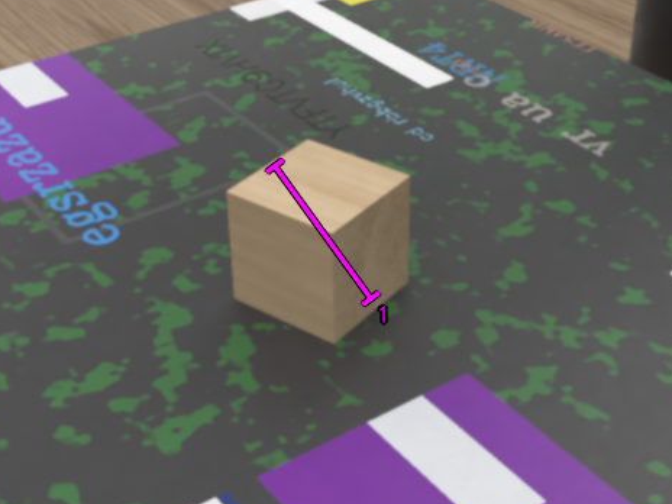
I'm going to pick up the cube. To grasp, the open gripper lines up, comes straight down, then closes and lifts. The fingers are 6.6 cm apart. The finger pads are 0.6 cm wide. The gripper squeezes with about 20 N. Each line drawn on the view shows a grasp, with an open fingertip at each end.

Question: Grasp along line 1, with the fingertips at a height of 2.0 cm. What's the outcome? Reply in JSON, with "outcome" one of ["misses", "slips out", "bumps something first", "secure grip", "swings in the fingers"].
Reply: {"outcome": "secure grip"}
